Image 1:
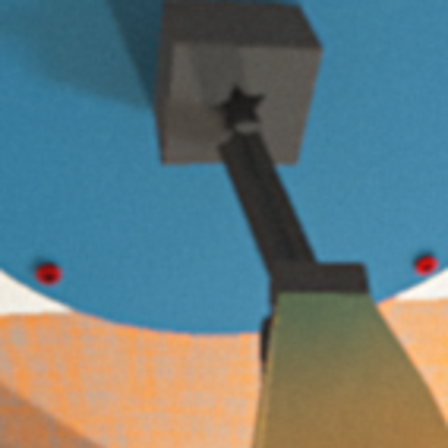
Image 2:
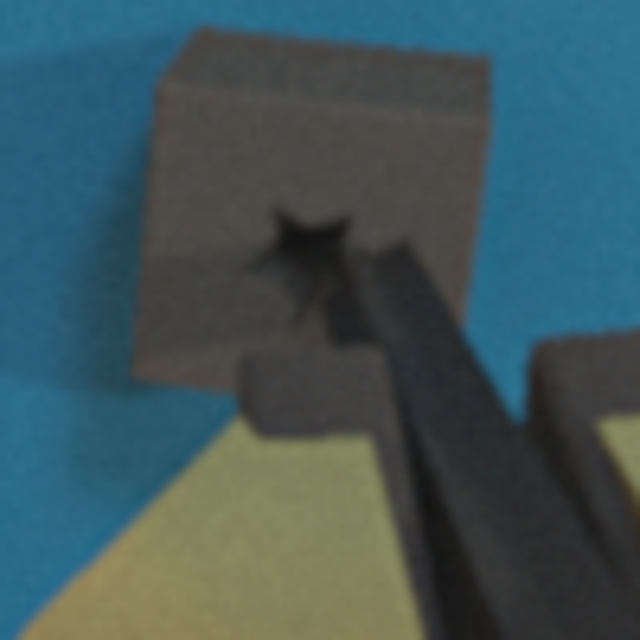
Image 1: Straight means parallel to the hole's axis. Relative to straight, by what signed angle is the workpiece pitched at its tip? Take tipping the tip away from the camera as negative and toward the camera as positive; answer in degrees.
+12.7°

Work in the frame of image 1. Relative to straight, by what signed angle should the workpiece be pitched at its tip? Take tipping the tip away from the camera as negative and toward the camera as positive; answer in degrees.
-12.7°

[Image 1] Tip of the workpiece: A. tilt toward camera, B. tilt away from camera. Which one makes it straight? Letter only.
B

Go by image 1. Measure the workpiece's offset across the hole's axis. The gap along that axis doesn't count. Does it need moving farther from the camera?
No.

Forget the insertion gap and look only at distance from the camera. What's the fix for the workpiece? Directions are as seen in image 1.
Move it toward the camera.

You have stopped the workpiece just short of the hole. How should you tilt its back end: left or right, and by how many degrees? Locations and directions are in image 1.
Left, 4.9°

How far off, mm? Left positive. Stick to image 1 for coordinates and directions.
1.7 mm

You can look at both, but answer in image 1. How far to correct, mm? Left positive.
-1.7 mm
